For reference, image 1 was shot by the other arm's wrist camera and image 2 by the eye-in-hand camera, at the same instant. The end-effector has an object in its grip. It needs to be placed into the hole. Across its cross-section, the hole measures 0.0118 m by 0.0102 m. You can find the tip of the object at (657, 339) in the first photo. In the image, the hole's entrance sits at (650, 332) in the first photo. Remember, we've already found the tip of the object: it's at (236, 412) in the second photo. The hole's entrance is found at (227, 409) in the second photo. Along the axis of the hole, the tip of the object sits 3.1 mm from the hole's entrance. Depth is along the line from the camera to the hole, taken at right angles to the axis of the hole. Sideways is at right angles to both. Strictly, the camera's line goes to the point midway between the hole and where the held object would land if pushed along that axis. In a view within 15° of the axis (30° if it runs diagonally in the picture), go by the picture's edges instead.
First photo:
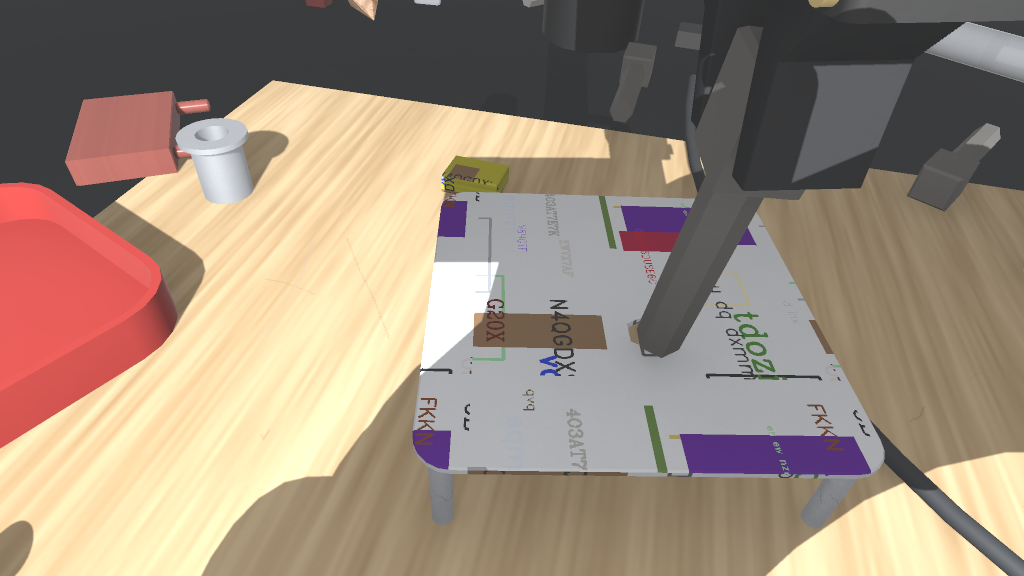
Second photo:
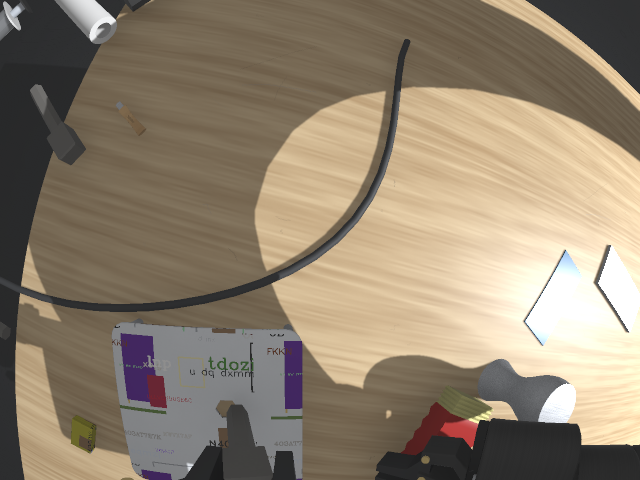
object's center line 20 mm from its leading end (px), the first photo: (686, 281)
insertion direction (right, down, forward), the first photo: [-0.04, 0.75, 0.66]
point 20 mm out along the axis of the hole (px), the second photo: (222, 428)
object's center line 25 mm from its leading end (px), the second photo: (240, 434)
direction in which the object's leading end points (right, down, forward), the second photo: [-0.27, 0.14, 0.95]
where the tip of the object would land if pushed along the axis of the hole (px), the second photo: (237, 409)
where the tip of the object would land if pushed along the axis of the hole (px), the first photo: (654, 348)
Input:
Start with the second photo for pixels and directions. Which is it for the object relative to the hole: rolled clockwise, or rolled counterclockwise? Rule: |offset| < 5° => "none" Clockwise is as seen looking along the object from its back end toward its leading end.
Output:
none
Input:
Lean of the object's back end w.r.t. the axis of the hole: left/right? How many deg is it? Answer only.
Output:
7° right
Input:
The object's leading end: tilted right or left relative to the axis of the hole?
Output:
left
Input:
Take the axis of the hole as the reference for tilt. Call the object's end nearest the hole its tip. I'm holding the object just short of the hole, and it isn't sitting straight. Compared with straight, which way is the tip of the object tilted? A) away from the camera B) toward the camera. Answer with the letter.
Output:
A
